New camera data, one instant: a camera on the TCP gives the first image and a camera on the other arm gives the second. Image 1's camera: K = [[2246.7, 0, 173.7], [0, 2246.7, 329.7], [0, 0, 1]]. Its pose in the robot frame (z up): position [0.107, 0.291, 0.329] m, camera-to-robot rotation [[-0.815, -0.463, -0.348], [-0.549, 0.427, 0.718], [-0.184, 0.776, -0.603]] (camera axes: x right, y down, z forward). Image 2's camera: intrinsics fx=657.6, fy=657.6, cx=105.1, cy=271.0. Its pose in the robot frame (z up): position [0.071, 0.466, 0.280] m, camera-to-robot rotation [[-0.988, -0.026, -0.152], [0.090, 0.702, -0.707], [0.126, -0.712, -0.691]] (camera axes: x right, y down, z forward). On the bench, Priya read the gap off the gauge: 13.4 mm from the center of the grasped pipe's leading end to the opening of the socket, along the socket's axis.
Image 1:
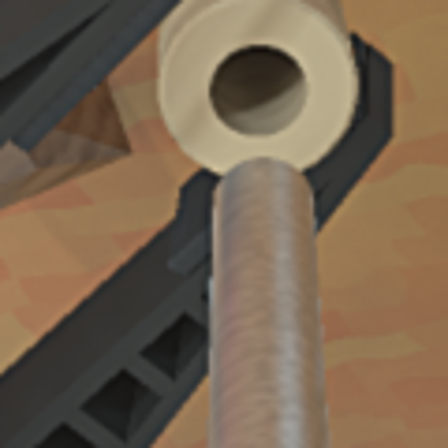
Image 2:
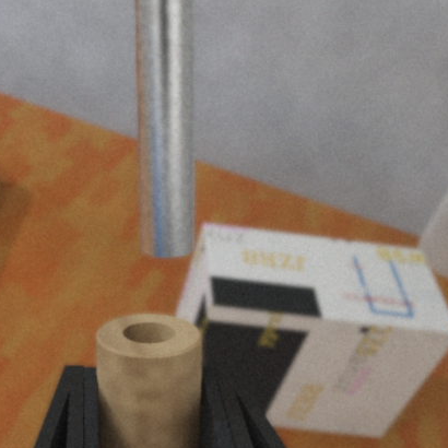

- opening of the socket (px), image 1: [258, 91]
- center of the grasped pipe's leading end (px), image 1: [263, 202]
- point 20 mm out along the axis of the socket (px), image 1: [270, 194]
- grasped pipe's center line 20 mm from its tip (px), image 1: [266, 327]
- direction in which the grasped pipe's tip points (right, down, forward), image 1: [0.03, -0.46, 0.89]
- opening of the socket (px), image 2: [148, 332]
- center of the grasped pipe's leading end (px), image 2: [167, 249]
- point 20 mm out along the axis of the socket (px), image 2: [148, 197]
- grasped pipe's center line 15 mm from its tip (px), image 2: [165, 137]
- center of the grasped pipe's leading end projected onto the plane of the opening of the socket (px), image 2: [166, 339]
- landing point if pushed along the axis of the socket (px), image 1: [256, 133]

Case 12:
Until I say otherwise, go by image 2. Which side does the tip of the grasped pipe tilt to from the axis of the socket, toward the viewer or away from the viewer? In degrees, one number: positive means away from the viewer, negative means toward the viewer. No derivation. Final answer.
1

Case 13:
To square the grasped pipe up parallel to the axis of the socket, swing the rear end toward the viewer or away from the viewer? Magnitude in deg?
1° away

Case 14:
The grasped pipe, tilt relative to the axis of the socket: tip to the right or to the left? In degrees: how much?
1° right

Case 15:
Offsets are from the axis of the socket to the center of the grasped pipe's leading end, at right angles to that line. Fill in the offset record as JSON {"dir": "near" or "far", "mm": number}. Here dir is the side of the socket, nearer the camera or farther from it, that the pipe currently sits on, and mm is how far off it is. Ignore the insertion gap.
{"dir": "near", "mm": 2.5}
